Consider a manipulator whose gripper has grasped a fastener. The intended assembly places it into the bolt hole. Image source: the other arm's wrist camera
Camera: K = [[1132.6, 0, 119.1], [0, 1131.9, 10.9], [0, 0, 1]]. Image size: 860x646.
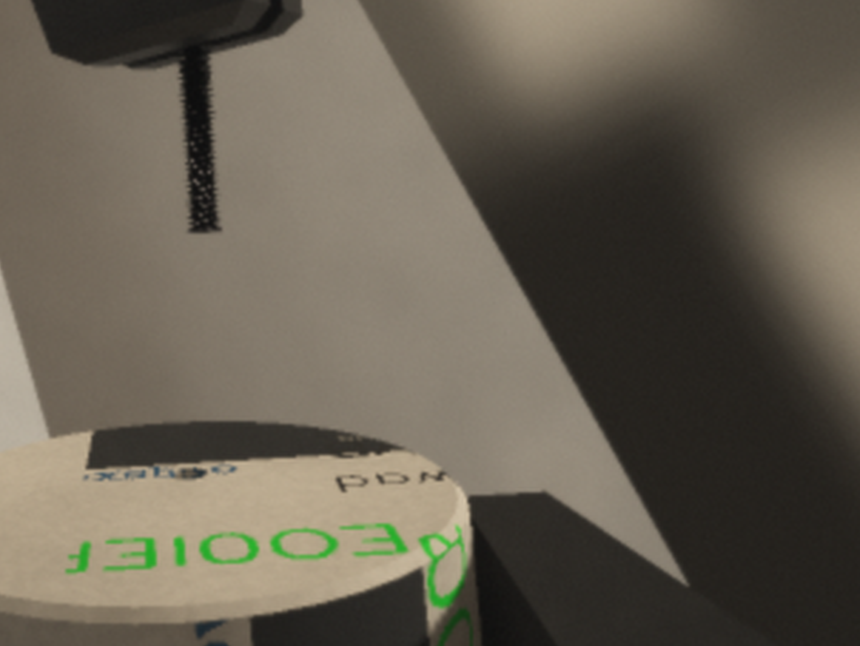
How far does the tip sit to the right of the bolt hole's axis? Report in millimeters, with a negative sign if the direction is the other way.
2.7

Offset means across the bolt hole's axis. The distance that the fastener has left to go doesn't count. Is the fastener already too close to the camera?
Yes

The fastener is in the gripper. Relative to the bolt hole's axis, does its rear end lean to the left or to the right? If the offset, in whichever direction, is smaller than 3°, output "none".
none

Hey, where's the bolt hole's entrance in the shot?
[187, 473]

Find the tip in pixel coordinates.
[204, 232]

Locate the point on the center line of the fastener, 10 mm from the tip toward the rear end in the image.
[197, 107]

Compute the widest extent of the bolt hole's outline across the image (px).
40 px

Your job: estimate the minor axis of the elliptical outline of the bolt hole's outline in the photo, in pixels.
12 px

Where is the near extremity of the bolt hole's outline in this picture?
[188, 479]

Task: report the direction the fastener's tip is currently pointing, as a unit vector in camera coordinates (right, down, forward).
[0.05, 0.99, -0.15]

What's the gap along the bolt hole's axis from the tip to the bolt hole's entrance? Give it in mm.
19.4 mm

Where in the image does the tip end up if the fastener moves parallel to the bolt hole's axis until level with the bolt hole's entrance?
[223, 482]

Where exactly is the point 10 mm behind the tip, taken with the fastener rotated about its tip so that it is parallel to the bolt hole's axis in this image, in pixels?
[195, 107]
